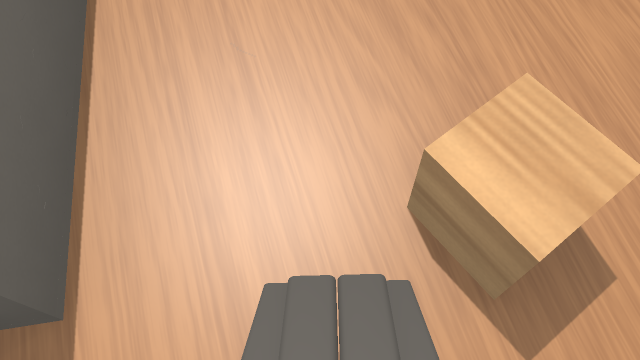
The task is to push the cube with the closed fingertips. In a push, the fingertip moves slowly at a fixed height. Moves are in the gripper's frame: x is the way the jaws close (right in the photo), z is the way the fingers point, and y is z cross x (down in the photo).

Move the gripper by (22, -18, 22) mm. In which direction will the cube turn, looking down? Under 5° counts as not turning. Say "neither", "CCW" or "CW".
CW
